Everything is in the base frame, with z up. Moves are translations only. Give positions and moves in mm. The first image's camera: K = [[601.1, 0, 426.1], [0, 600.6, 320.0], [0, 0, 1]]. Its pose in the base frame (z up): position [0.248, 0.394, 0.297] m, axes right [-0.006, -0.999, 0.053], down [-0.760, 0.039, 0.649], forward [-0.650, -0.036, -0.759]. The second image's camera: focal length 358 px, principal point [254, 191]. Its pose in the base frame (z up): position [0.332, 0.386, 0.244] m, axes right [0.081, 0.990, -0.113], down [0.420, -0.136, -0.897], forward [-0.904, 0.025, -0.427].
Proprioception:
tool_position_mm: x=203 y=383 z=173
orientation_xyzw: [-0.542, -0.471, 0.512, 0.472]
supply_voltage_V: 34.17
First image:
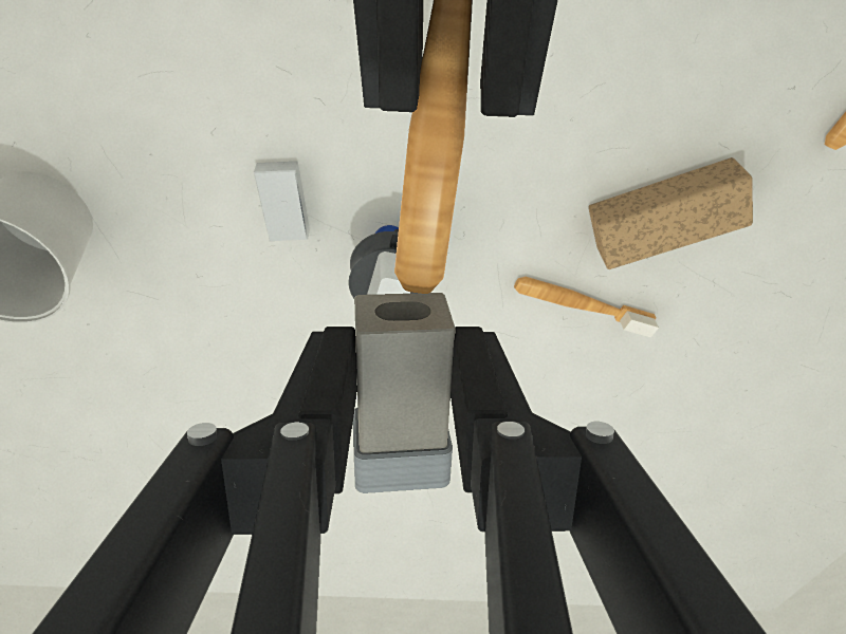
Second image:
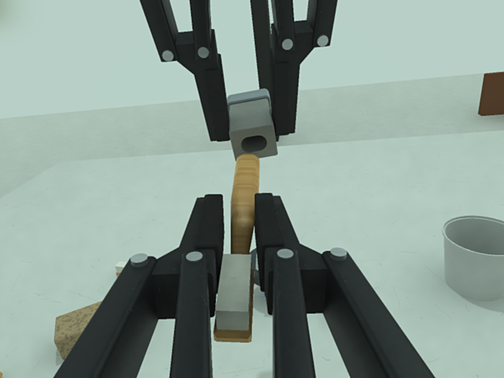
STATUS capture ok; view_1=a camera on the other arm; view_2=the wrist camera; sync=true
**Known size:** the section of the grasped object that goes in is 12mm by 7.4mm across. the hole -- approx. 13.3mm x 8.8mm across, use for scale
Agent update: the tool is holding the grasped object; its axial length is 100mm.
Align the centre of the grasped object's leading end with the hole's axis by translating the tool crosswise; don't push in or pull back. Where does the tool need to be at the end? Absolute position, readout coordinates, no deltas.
x=204 y=387 z=179
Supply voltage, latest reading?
34.17 V
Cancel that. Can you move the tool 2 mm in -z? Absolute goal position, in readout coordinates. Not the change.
x=203 y=383 z=171
